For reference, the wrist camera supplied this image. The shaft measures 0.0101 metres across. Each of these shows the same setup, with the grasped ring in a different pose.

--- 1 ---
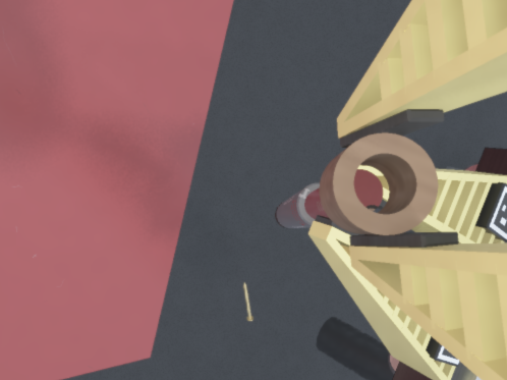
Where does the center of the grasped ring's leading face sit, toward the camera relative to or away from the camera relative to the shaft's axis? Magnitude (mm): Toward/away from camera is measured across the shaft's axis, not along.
0 mm
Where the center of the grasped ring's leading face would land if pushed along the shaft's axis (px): (359, 191)
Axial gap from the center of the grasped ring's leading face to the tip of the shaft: 2 mm

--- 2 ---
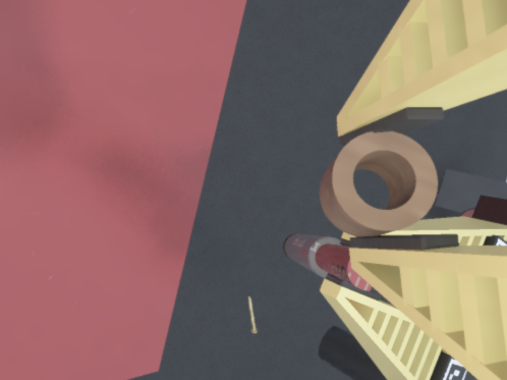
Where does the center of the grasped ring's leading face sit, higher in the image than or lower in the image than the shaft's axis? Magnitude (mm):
18 mm higher
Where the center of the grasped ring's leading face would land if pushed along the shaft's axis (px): (343, 200)
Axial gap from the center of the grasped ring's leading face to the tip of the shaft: 18 mm

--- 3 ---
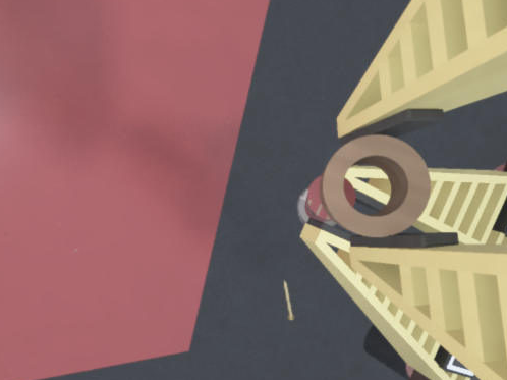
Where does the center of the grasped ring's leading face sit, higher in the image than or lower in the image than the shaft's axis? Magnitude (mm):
1 mm higher
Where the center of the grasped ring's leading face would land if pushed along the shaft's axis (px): (363, 189)
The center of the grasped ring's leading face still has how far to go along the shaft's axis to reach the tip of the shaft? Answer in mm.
Can't tell exactly when looking along the axis: roughly 0 to 5 mm. A side view would settle it.

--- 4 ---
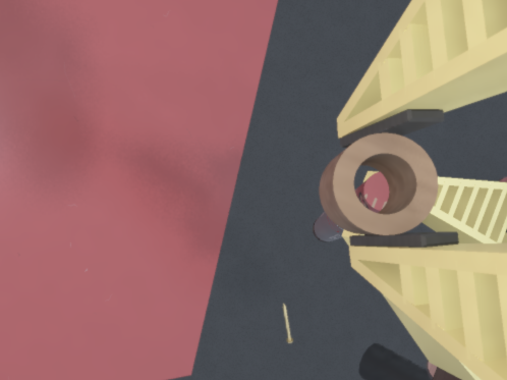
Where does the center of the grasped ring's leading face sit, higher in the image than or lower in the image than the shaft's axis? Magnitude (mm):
2 mm lower
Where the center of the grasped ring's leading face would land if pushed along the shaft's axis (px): (350, 201)
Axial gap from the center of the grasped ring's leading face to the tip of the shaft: 17 mm

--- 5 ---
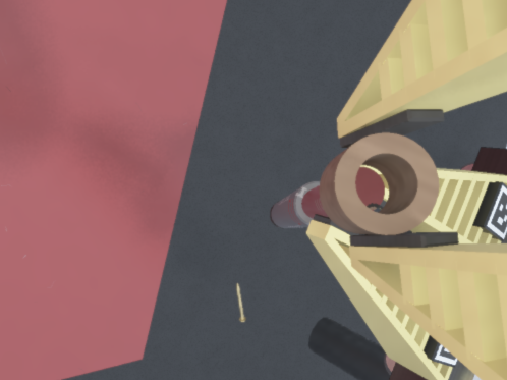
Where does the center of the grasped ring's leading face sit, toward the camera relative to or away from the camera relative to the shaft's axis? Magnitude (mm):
0 mm
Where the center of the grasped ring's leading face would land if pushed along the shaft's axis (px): (362, 191)
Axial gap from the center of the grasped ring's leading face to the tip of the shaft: 0 mm

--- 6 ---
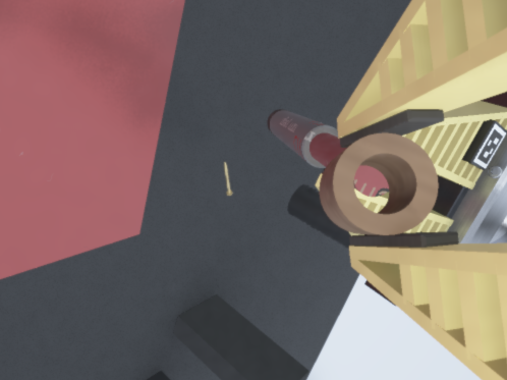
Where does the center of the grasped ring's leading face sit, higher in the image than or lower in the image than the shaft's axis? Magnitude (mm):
1 mm lower
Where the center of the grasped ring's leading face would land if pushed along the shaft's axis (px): (346, 179)
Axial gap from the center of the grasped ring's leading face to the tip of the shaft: 11 mm

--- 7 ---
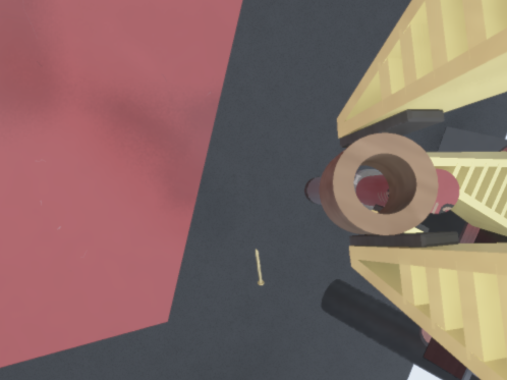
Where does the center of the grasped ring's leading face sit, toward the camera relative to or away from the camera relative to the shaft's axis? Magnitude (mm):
18 mm toward
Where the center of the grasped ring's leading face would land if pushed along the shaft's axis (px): (354, 190)
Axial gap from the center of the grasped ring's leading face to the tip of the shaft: 7 mm

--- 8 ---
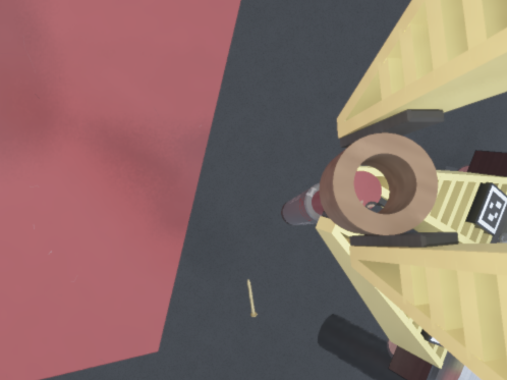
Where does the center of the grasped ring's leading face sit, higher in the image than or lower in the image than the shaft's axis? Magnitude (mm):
2 mm lower
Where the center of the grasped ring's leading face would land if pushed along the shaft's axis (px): (342, 197)
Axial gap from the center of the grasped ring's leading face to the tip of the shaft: 18 mm
